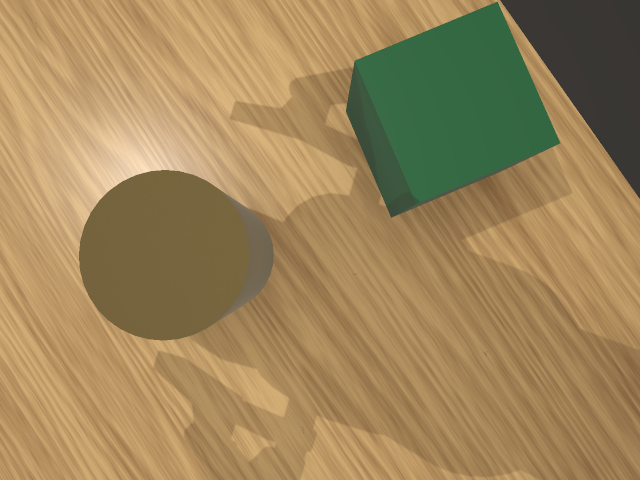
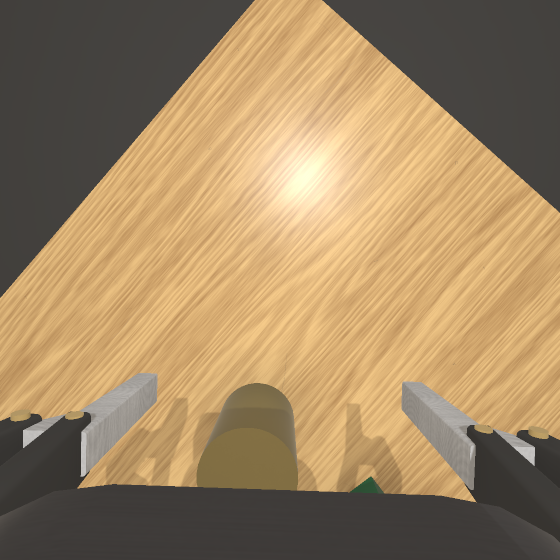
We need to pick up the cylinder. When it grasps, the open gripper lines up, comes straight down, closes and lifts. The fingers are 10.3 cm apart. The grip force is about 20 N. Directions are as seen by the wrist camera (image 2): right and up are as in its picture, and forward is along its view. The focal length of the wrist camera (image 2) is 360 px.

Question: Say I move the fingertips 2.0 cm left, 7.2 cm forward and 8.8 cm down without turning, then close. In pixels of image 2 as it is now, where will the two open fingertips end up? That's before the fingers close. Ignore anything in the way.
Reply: [164, 494] and [330, 500]

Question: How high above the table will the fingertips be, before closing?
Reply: 4.9 cm

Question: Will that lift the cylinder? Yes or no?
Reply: No
